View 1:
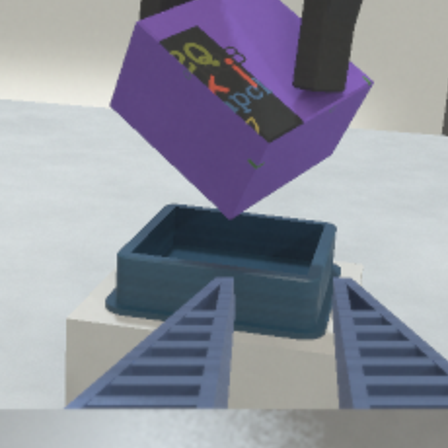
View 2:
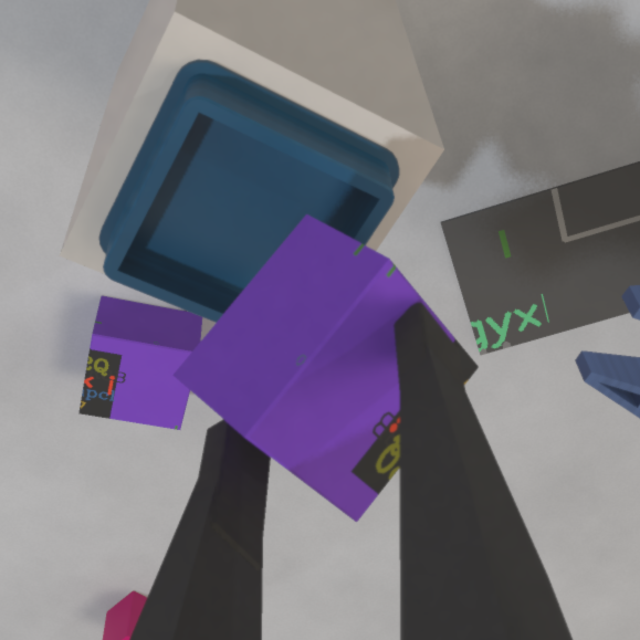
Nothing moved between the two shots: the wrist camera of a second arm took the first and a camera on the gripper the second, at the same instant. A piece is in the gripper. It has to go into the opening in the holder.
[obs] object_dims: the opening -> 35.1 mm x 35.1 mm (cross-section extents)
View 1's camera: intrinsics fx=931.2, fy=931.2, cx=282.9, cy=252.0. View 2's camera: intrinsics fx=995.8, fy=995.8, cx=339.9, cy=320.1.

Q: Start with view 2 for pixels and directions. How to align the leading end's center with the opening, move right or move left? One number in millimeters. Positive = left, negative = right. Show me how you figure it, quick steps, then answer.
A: Leading end at x=293, y=344, opening at x=246, y=235
Gap along the axis ≈ 24.2 mm
Pushed straight in, it lands at x=290, y=264
Its miss has a component of 43.8 px right
Scale that way ≈ 5.51 px/mm
Offset = 43.8 / 5.51 = 7.9 mm
=> 7.9
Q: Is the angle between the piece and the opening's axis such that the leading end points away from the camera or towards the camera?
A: away
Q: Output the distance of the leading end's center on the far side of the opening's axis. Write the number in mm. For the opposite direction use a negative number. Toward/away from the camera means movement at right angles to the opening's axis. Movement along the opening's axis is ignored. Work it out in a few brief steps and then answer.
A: View 2: leading end at x=293, y=344, opening at x=246, y=235
View 1: leading end at x=224, y=132, opening at x=235, y=237
Let g be the gap along the axis, d the offset away from view 2's camera, and s the offset to the right in view 2
s ≈ 7.9 mm
In view 2 it looks 17.5 mm out along the axis: 0.51 g + 0.86 d - 0.04 s = 17.5
In view 1 it looks 20.1 mm out along the axis: 0.95 g - 0.09 d - 0.29 s = 20.1
Solving: g = 24.2 mm, d = 6.4 mm
=> 6.4
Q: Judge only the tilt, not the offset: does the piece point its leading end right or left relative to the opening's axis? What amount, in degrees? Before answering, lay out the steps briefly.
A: Leading end at x=293, y=344
20 mm back along its center line: x=370, y=397
If it were straight, that would be at x=296, y=425
The difference has a component of 74.0 px right
At about 6.69 px/mm, that's 74.0 / 6.69 = 11.1 mm
Its tail end leans asin(11.1 / 20) = 34° that way, so its leading end points left
=> left, 34°
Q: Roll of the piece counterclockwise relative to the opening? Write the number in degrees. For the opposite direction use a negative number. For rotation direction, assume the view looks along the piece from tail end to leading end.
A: -25
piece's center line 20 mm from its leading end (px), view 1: x=259, y=55
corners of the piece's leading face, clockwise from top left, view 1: x=111, y=107, x=220, y=58, x=328, y=155, x=229, y=219
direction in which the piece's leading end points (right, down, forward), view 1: [-0.36, 0.60, 0.71]
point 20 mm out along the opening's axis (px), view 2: x=244, y=298
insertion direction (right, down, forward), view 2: [-0.06, -0.58, 0.81]
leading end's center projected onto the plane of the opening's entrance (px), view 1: x=216, y=250
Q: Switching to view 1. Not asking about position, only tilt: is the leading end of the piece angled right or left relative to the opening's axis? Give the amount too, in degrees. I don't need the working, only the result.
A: left, 16°
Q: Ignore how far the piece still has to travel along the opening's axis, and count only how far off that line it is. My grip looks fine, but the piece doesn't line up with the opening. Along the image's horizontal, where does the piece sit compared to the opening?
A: To the left of it.
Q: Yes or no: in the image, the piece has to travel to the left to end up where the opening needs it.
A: No
